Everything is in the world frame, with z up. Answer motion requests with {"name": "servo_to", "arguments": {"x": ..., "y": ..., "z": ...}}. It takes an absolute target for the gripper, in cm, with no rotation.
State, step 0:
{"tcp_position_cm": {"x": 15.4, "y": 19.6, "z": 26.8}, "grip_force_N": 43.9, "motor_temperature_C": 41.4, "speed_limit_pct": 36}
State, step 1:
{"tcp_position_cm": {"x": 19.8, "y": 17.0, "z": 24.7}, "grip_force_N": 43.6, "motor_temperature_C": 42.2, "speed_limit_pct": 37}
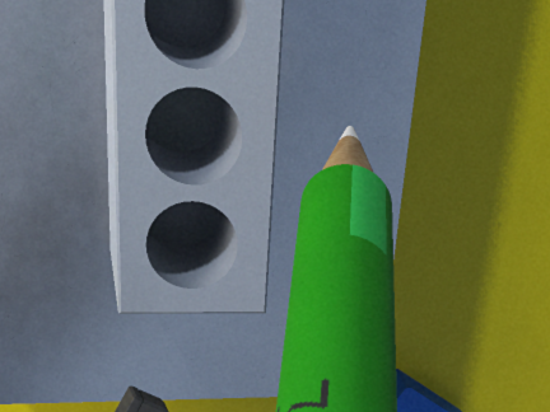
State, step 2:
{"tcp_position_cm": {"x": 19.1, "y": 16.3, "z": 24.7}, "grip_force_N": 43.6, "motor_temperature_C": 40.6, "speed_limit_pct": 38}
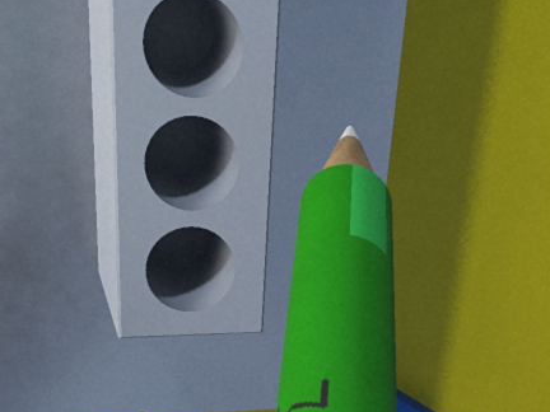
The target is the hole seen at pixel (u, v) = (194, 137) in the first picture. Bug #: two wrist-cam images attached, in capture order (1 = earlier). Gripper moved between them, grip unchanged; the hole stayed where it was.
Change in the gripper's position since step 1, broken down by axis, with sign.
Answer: {"x": -0.7, "y": -0.7, "z": 0.0}
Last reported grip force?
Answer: 43.6 N
